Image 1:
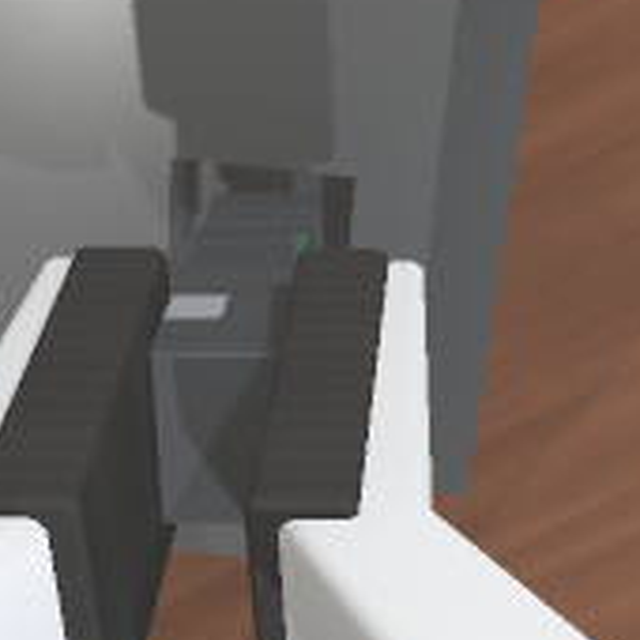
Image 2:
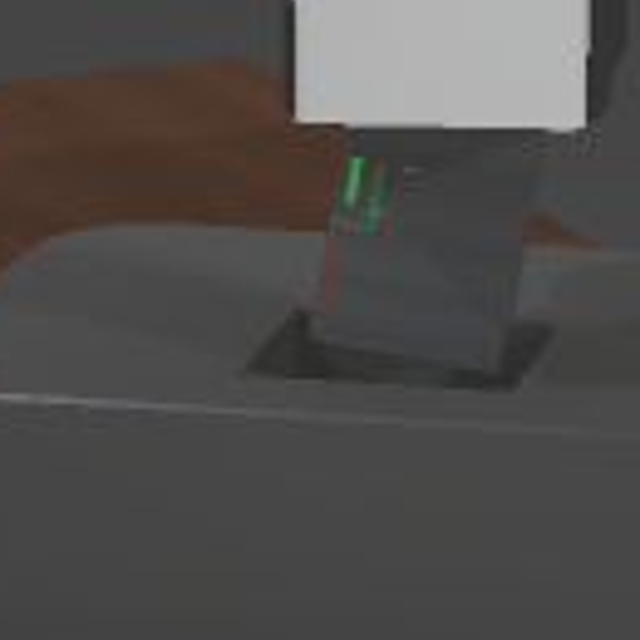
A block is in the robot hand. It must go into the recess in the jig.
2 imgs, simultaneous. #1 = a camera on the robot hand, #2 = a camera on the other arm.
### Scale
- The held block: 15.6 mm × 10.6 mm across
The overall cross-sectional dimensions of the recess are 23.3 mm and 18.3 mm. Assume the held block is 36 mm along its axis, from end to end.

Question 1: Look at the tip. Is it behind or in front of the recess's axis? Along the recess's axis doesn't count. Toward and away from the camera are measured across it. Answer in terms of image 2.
in front

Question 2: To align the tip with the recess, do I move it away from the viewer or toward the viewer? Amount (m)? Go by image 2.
0.002 m away

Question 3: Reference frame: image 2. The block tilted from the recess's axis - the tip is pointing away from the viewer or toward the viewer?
away

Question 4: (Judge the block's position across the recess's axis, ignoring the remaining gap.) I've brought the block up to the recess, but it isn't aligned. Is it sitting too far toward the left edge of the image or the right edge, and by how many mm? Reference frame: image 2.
The right edge, 1 mm

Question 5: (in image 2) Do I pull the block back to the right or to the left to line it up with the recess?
left

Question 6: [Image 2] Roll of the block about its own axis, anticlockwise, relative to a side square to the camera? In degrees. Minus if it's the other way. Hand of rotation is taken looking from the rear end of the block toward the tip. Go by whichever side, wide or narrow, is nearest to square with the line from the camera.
-4

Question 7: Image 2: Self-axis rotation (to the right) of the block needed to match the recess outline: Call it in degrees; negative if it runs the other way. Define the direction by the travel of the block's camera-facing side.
-6

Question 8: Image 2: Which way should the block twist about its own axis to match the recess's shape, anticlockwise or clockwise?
clockwise

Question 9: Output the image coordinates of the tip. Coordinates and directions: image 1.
(271, 265)

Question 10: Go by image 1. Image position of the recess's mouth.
(257, 265)

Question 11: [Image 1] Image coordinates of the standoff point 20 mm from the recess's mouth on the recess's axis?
(227, 384)

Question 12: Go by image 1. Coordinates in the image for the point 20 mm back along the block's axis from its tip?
(246, 354)

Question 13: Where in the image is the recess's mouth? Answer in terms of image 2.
(401, 349)

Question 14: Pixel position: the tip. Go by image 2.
(410, 338)

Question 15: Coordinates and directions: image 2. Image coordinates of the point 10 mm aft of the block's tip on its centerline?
(431, 227)

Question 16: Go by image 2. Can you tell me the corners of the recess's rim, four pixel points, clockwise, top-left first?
(296, 308), (558, 324), (513, 392), (234, 375)

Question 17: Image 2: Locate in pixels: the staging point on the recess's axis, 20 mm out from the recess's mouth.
(402, 120)

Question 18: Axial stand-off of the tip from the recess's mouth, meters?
0.002 m

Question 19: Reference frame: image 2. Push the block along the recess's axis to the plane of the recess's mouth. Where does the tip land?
(410, 355)

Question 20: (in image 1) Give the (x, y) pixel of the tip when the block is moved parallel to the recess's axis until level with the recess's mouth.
(273, 257)
